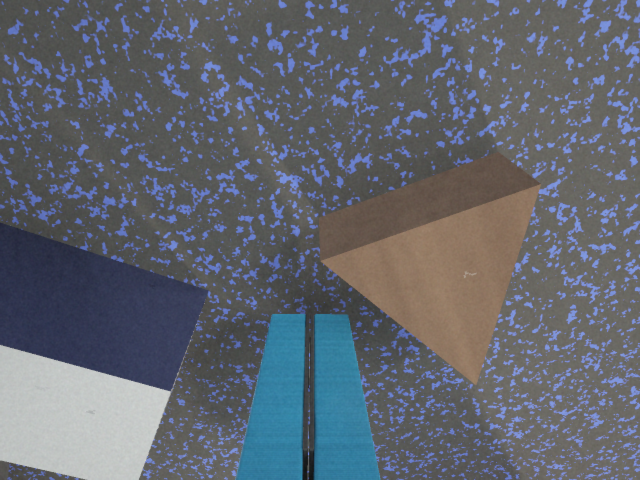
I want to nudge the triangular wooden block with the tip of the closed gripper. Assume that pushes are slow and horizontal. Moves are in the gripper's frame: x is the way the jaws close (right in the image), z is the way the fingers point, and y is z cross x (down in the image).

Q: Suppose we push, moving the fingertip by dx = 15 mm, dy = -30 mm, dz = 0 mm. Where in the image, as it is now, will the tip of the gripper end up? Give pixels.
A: [389, 230]

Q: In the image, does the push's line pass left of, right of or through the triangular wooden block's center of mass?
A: Left of it

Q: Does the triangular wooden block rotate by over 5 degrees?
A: Yes
